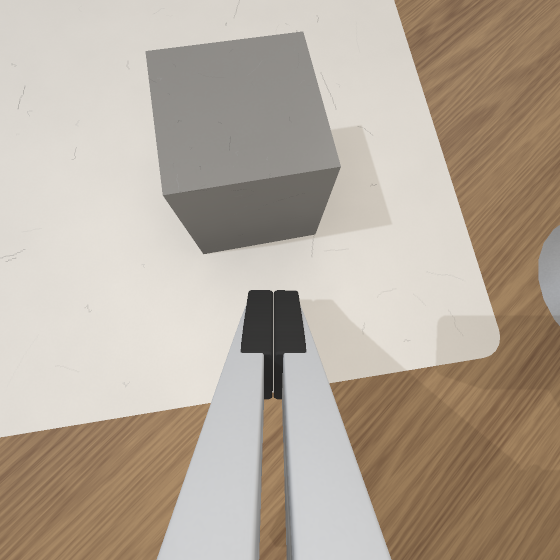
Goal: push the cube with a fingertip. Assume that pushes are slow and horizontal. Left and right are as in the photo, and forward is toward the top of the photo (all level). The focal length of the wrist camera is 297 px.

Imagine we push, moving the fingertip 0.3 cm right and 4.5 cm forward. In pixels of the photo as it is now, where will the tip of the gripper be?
[279, 202]

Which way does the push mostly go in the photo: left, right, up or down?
up

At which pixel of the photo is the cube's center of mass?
[245, 159]

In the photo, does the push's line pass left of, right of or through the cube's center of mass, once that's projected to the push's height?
Right of it

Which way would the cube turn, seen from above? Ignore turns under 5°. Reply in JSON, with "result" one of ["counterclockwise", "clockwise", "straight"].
{"result": "counterclockwise"}
